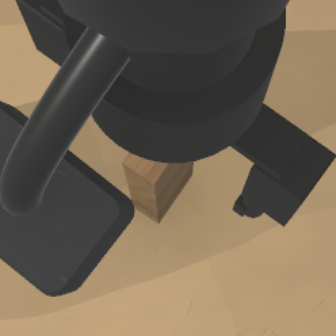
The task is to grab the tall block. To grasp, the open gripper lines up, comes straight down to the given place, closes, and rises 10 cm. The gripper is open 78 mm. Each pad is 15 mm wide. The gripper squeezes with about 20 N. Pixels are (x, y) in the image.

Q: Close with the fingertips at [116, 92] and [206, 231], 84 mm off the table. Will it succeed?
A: Yes.
